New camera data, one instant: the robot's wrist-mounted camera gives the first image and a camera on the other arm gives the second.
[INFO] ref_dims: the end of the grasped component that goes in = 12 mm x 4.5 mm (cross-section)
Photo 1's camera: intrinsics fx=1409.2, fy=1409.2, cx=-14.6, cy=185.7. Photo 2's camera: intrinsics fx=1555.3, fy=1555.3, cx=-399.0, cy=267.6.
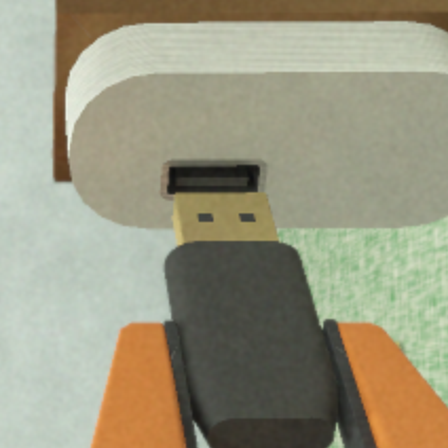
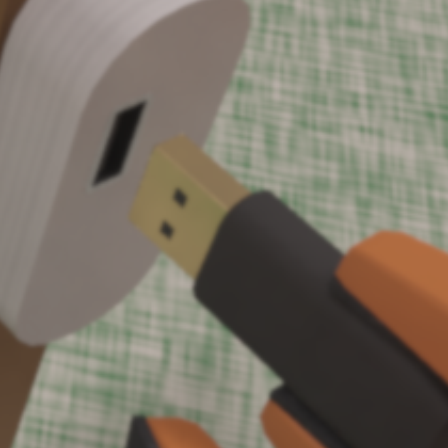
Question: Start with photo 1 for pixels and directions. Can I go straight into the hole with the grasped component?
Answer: Yes. It's lined up and straight, so guide it straight in.

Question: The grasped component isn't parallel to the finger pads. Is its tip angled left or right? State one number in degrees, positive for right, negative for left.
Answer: 0

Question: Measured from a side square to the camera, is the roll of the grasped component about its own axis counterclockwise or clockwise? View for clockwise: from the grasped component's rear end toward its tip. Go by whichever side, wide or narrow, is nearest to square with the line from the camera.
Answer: Clockwise
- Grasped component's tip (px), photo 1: (219, 205)
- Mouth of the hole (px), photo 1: (213, 179)
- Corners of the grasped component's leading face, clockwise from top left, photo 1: (174, 192), (266, 191), (263, 219), (172, 220)
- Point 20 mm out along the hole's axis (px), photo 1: (233, 272)
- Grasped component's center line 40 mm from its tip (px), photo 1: (267, 422)
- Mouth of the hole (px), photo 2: (118, 144)
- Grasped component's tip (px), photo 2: (153, 176)
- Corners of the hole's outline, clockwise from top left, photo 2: (115, 112), (147, 98), (120, 174), (90, 188)
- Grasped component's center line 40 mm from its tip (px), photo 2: (428, 422)
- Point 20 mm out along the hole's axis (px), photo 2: (241, 254)
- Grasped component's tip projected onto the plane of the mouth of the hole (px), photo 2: (118, 144)
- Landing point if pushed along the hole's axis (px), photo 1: (213, 179)

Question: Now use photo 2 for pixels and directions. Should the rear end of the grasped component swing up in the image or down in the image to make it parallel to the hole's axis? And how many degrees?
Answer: 0°
